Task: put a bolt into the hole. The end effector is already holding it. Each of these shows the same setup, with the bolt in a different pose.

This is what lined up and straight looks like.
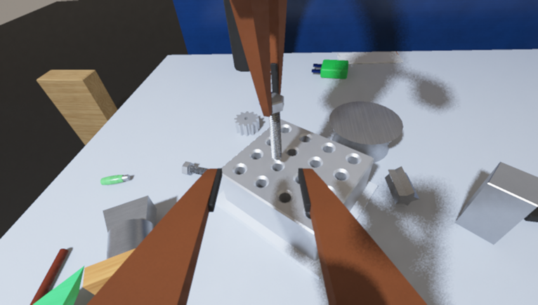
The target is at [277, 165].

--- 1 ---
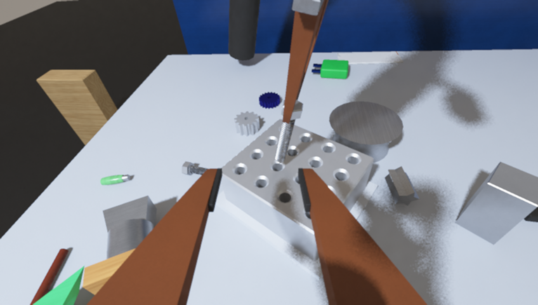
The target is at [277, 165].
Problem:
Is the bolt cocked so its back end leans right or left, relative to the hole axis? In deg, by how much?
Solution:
11° right
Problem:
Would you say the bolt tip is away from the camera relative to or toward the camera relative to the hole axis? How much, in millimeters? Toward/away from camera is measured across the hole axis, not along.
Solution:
1.4 mm toward
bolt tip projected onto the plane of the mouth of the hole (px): [280, 166]

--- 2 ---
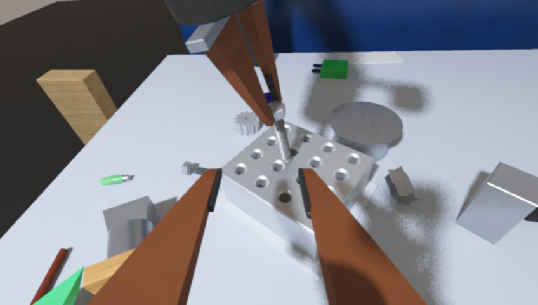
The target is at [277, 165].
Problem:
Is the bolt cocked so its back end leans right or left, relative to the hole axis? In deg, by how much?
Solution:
8° left
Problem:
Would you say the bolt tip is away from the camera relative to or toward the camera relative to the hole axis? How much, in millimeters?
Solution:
7.4 mm away
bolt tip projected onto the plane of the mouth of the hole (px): [287, 160]

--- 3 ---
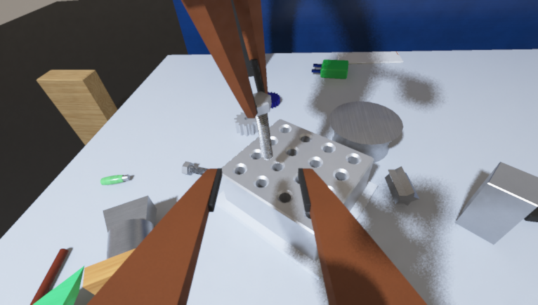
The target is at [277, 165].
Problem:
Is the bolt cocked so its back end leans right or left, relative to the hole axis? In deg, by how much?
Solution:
2° left
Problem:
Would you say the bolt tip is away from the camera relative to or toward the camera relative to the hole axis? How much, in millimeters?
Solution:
9.1 mm toward
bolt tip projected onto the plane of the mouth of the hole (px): [269, 173]

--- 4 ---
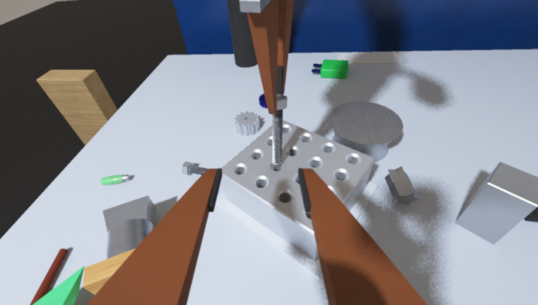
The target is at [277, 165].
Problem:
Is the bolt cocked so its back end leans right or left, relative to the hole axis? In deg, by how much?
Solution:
4° right
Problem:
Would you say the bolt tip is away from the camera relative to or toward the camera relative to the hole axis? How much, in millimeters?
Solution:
1.6 mm away
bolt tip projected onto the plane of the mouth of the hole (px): [276, 164]

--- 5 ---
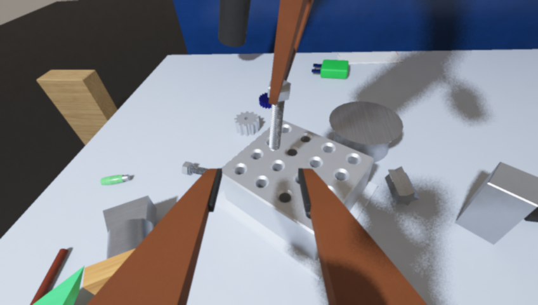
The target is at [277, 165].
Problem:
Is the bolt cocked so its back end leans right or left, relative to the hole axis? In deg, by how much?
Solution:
6° right
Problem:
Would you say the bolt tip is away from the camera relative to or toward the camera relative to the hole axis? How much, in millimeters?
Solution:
4.1 mm toward
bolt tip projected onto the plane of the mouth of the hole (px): [275, 168]

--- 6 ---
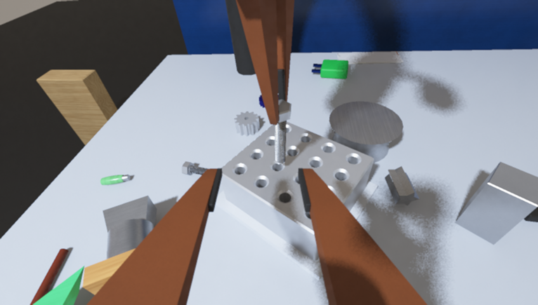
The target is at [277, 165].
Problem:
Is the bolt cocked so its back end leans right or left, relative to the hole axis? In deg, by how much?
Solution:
2° right
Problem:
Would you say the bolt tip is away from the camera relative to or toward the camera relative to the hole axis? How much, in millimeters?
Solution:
4.8 mm toward
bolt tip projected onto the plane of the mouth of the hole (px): [280, 169]

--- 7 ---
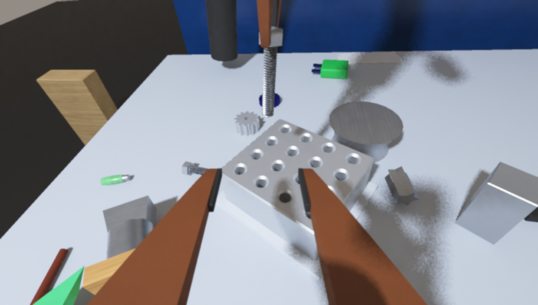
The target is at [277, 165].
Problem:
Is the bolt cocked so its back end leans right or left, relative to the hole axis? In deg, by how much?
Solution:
6° right
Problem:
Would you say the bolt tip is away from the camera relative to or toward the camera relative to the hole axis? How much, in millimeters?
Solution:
1.9 mm away
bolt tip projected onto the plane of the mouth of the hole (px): [271, 164]
